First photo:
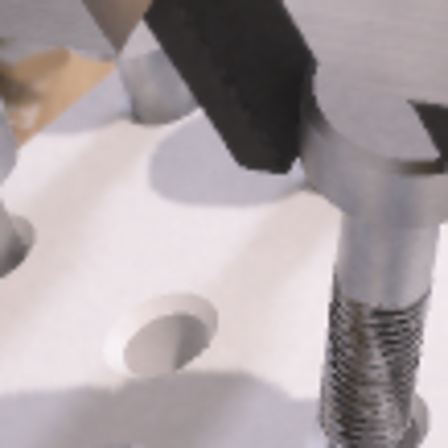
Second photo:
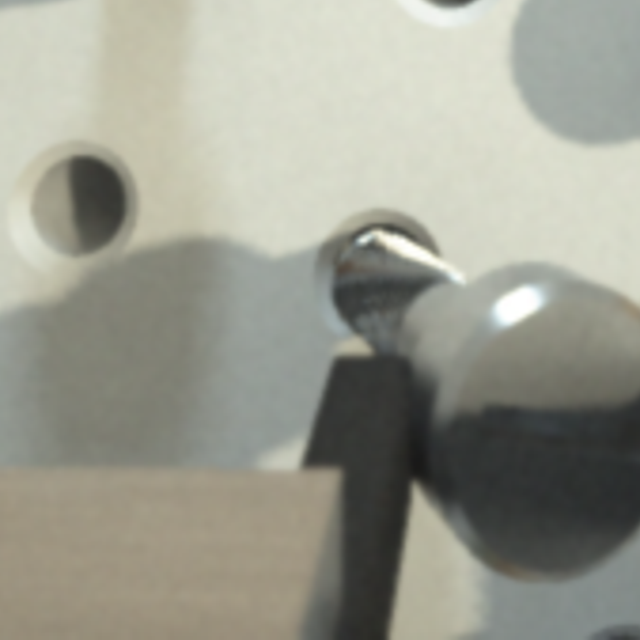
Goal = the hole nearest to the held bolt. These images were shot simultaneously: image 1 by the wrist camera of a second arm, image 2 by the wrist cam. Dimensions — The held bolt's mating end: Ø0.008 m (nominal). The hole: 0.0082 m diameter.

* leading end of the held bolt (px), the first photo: [363, 418]
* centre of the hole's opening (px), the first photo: [367, 430]
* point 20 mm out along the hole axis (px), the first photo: [302, 258]
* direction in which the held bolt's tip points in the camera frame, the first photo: [-0.14, 0.66, 0.74]
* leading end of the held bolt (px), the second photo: [376, 282]
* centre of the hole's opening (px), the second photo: [378, 278]
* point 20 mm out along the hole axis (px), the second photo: [342, 348]
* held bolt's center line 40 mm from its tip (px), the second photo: [564, 429]
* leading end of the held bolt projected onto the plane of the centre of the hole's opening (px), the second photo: [379, 278]
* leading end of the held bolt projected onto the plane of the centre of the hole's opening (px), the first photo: [368, 430]

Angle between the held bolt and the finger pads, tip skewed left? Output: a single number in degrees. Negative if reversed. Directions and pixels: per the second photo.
22

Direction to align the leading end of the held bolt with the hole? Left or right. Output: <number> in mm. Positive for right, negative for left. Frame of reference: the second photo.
0

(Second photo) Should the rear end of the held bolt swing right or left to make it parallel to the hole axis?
left

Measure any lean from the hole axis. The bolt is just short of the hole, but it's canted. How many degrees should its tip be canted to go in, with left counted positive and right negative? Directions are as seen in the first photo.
-16°

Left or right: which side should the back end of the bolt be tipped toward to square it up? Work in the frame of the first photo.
Left

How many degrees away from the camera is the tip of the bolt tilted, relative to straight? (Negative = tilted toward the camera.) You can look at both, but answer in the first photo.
15°

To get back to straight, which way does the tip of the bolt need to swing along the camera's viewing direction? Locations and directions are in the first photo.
Toward the camera
